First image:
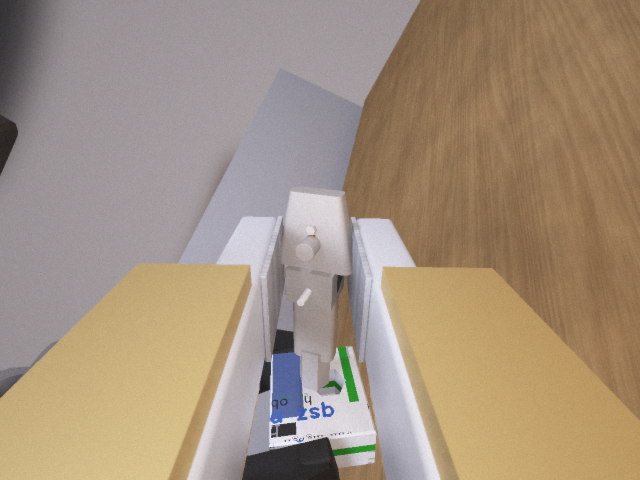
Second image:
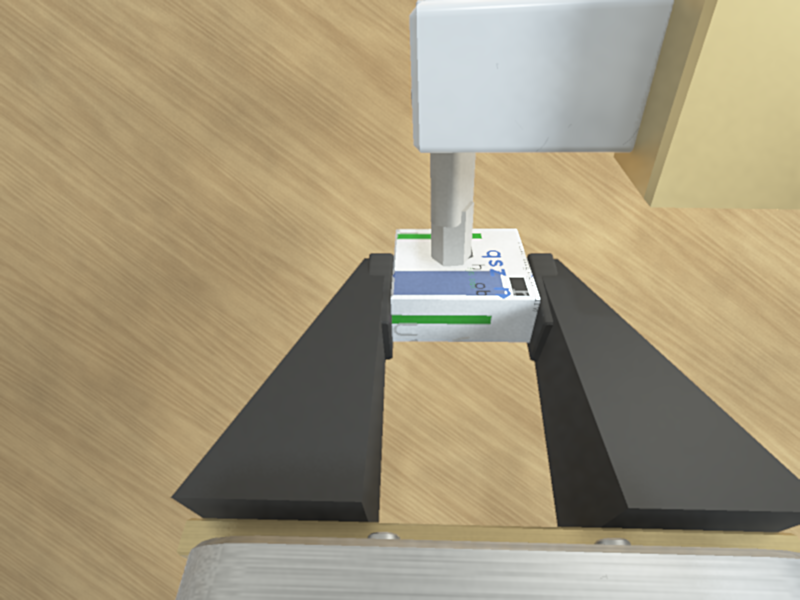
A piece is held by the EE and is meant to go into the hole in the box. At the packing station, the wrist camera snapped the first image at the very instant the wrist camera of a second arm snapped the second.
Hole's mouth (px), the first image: [328, 382]
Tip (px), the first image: [314, 379]
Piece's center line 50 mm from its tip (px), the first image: [316, 254]
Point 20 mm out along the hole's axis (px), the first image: [326, 339]
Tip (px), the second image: [451, 257]
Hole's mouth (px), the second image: [453, 250]
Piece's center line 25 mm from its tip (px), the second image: [453, 169]
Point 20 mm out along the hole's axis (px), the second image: [457, 186]
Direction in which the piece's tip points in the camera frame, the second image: [0.05, 0.80, 0.60]
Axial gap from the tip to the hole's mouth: 1.2 mm
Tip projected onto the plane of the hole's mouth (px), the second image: [450, 260]
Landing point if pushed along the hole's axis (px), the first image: [314, 381]

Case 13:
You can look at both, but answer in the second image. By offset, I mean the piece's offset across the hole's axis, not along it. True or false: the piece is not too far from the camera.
True

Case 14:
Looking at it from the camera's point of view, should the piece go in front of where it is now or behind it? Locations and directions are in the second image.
behind

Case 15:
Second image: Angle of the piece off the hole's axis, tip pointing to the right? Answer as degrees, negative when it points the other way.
2.1

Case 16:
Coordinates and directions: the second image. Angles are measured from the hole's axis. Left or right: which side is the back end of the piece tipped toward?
Left

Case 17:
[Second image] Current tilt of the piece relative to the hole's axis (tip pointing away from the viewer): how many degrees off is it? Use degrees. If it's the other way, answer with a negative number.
-2.9

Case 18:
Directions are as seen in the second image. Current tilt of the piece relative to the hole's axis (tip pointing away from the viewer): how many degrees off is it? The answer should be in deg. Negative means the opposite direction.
-2.9

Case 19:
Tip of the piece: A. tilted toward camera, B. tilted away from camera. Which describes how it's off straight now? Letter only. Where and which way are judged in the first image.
A

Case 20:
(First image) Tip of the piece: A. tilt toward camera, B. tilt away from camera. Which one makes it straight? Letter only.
B

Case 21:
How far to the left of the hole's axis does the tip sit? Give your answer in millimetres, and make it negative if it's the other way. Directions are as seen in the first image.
4.8

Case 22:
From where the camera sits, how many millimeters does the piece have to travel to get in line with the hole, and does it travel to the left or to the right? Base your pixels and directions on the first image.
4.8 mm, to the right
